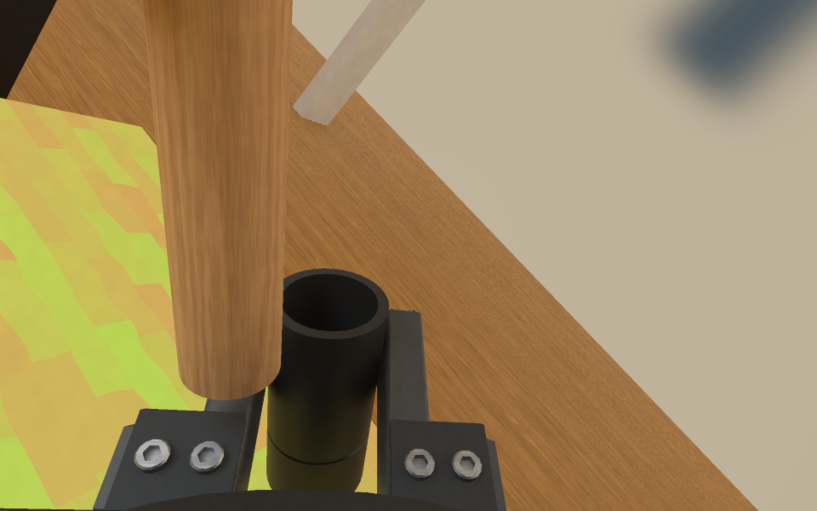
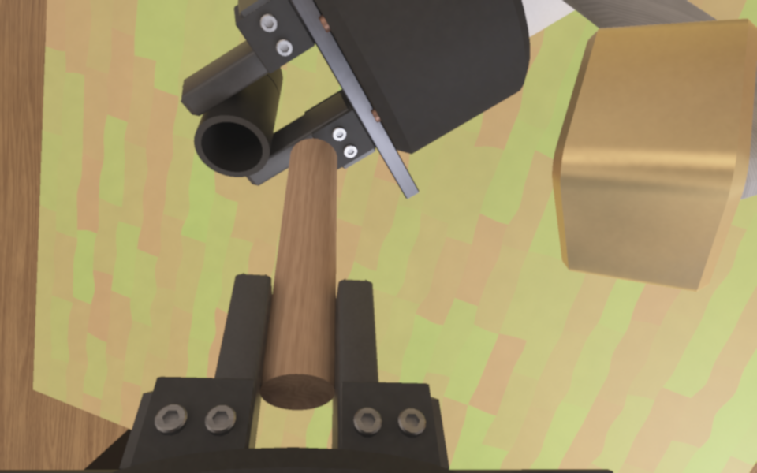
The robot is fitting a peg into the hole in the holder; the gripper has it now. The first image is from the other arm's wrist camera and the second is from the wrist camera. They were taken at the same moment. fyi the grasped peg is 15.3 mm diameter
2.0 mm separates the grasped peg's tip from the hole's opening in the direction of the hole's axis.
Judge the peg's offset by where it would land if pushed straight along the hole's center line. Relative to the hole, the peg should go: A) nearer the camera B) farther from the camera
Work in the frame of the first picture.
B
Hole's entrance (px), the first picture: (330, 300)
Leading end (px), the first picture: (231, 364)
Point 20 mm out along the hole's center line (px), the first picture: (338, 210)
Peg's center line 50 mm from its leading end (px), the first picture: (220, 25)
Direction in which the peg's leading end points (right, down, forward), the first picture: [-0.15, 0.85, 0.50]
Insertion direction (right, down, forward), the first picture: [-0.15, 0.85, 0.50]
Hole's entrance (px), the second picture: (232, 148)
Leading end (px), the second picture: (313, 158)
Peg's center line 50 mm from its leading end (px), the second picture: (305, 273)
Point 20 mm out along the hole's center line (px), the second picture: (221, 186)
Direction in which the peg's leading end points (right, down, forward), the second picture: [-0.06, -0.70, 0.71]
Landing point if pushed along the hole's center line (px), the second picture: (314, 154)
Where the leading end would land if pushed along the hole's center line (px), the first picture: (231, 373)
